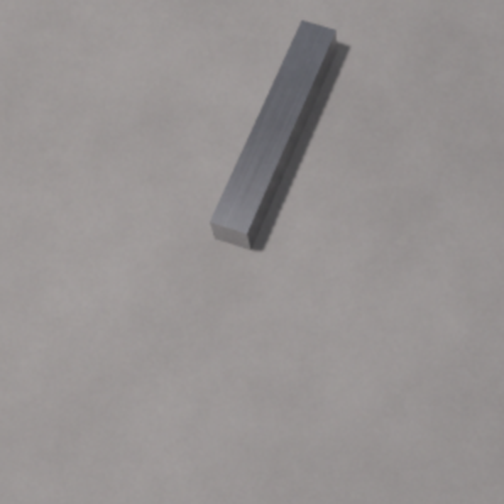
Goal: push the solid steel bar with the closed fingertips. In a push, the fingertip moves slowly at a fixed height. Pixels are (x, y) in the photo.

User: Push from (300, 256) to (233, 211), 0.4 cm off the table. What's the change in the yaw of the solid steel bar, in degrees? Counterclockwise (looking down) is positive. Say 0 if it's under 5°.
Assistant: -19
